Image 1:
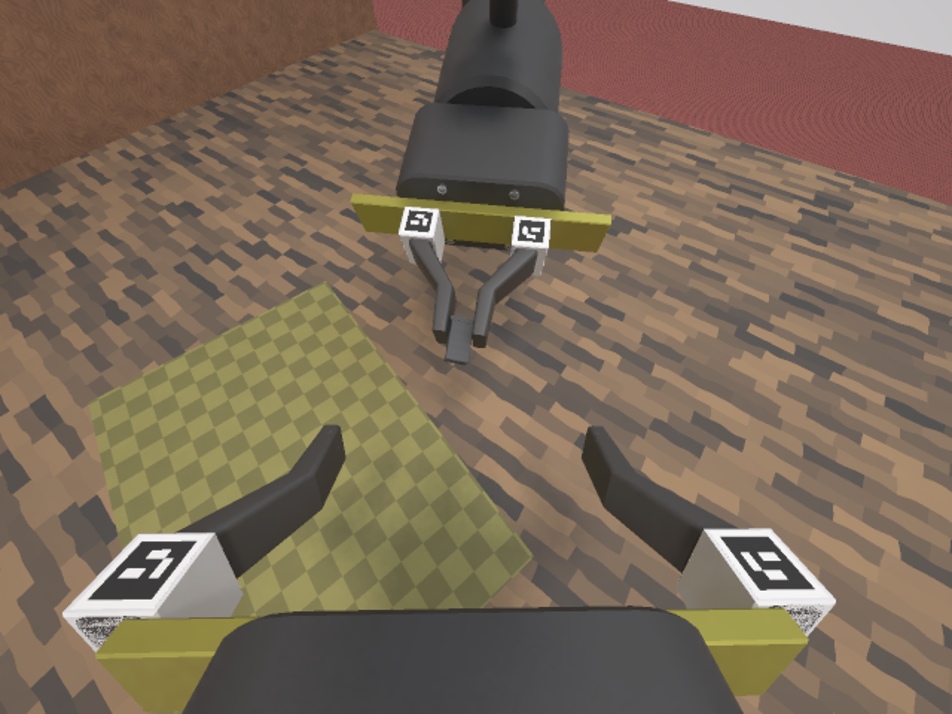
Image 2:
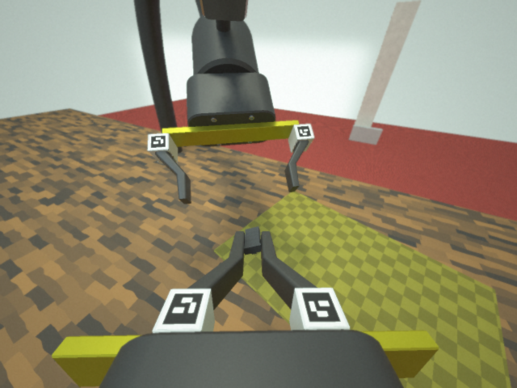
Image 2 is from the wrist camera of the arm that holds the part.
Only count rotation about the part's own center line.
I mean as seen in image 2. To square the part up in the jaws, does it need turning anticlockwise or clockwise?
clockwise
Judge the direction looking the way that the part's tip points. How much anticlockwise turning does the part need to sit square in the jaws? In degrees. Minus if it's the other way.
-16
